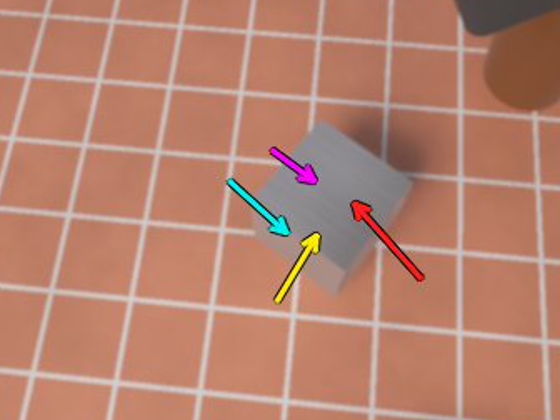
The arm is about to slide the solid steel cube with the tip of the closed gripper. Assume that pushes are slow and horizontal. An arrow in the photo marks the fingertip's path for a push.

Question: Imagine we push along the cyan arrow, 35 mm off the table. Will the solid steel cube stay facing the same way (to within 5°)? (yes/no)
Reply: no
